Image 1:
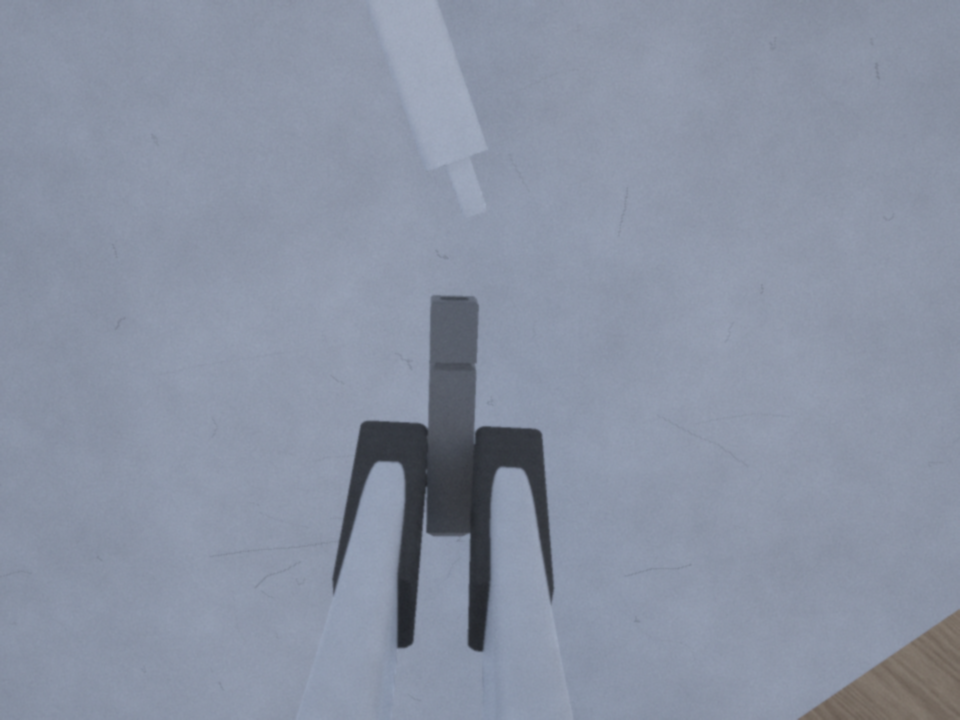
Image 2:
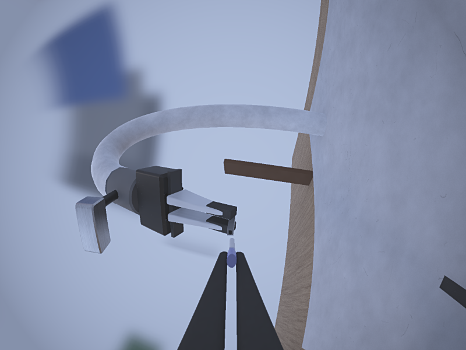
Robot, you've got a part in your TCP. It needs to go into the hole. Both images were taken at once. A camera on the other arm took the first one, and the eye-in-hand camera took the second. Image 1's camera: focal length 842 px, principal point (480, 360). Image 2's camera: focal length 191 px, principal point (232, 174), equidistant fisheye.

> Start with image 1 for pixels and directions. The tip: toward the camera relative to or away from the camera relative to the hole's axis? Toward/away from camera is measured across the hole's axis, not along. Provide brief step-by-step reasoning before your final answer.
Image 1: tip at (475, 214), hole at (454, 298)
Image 2: tip at (231, 241), hole at (230, 232)
Let g be the gap along the axis, d the offset away from image 1's camera, and s the offset to the right in image 1
s ≈ 2.9 mm
In image 1 it looks 13.0 mm out along the axis: 0.98 g + 0.18 d = 13.0
In image 2 it looks 3.0 mm across the axis (right is positive): 1.0 d + 0.09 s = 3.0
Solving: g = 12.8 mm, d = 2.7 mm
So: away
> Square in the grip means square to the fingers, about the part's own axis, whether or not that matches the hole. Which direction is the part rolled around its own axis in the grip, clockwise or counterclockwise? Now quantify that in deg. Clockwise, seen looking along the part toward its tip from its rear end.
clockwise, 1 deg
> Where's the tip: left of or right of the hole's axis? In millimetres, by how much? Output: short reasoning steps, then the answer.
Tip at (475, 214), hole at (454, 298)
Gap along the axis ≈ 12.7 mm
Pushed straight in, it lands at (472, 295)
Its miss has a component of 18.6 px right
Scale that way ≈ 6.43 px/mm
Offset = 18.6 / 6.43 = 2.9 mm
So: right, 2.9 mm
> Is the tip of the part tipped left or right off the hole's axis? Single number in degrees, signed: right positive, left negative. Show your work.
Tip at (475, 214)
30 mm back along its center line: (407, 18)
If it were straight, that would be at (482, 4)
The difference has a component of 75.6 px left
At about 6.89 px/mm, that's 75.6 / 6.89 = 11.0 mm
Its rear end leans asin(11.0 / 30) = 22° that way, so its tip points right
So: +22
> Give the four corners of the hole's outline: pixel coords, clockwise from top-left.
(439, 296), (468, 297), (469, 300), (440, 300)
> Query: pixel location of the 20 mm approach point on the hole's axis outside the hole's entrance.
(458, 165)
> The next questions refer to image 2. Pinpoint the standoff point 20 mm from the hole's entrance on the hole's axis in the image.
(228, 243)
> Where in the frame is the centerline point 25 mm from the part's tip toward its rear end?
(231, 247)
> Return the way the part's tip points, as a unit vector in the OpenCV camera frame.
[0.00, 0.17, 0.98]
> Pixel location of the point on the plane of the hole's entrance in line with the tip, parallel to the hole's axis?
(232, 235)
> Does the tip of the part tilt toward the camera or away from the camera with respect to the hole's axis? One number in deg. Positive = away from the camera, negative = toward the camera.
+22
